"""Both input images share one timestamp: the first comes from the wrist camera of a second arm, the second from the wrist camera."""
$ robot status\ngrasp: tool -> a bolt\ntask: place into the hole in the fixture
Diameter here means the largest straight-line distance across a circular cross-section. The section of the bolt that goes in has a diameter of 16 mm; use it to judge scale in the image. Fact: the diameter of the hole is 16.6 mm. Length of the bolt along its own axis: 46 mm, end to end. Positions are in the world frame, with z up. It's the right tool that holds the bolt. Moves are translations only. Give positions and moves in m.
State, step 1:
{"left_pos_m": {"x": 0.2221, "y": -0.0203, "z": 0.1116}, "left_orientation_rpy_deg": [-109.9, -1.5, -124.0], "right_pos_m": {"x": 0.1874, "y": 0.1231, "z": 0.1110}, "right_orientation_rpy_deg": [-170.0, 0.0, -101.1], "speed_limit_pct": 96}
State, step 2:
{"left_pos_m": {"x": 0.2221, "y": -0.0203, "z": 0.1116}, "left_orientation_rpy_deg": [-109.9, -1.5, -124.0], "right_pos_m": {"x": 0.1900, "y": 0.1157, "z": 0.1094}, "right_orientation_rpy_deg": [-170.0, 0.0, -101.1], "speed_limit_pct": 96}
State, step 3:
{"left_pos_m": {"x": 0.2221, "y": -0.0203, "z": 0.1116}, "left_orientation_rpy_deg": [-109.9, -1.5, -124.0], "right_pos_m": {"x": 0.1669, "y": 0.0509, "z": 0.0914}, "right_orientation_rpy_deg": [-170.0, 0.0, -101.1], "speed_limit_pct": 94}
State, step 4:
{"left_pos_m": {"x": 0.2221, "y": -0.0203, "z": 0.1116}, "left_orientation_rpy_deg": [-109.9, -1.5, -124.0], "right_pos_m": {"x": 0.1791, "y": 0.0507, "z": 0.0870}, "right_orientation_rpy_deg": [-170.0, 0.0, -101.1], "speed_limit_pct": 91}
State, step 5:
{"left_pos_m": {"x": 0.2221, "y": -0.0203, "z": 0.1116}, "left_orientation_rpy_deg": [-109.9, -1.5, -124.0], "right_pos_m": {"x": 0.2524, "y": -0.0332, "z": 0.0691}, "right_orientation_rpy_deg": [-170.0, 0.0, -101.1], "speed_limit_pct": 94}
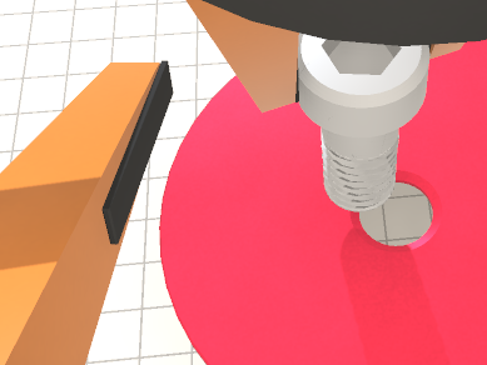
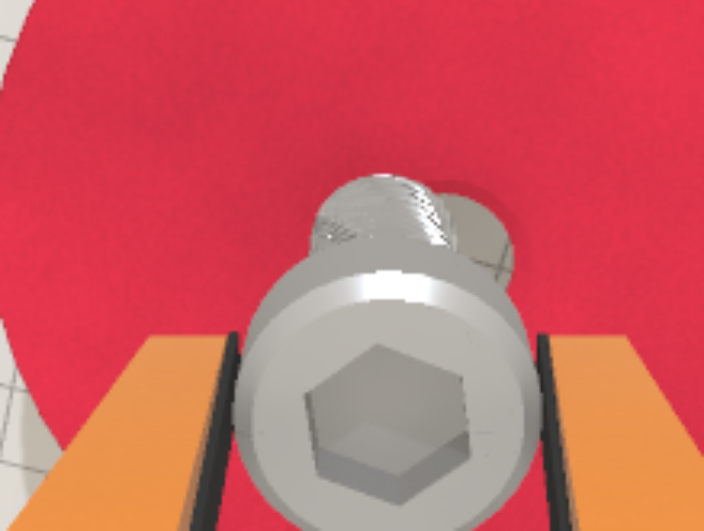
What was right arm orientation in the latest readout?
[-170.0, 0.0, -101.1]
